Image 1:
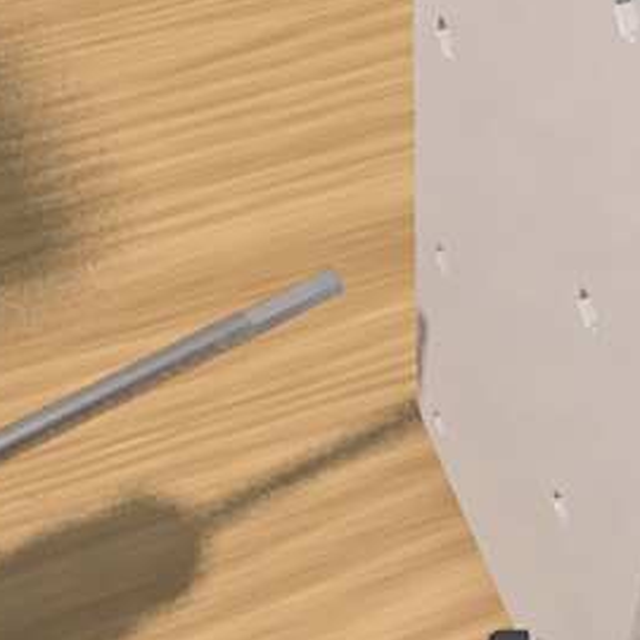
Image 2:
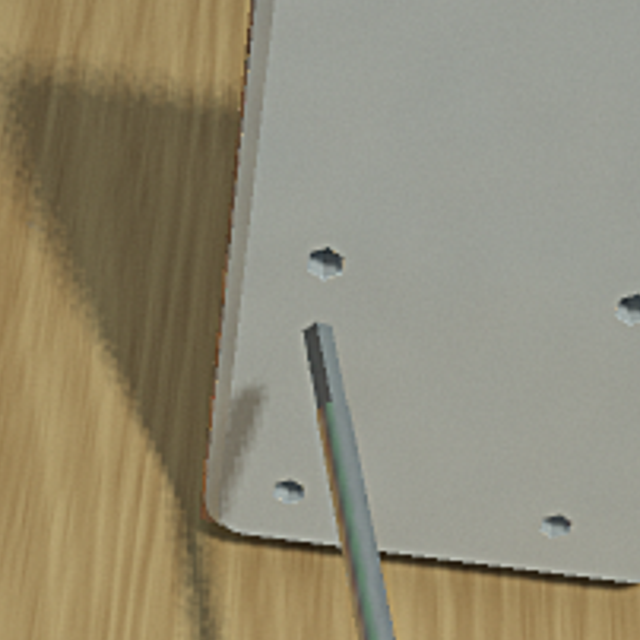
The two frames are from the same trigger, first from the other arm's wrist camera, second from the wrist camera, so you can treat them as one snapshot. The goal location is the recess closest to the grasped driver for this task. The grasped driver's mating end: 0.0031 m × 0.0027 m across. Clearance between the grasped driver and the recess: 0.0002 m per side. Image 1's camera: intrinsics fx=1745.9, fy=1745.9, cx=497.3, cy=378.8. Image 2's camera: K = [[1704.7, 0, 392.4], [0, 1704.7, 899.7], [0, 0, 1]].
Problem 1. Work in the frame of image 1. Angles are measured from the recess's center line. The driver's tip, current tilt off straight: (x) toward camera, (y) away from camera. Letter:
y
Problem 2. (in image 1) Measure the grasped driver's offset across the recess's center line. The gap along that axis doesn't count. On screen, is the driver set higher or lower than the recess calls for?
higher
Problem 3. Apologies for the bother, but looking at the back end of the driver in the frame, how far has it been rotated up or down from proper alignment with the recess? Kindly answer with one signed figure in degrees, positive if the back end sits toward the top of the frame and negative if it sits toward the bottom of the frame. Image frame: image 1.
-9.7°
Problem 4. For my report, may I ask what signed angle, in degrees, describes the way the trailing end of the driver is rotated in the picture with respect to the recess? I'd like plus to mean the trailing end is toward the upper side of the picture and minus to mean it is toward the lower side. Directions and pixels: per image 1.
-9.7°
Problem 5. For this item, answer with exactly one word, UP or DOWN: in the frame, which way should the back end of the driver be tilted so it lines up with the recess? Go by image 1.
UP
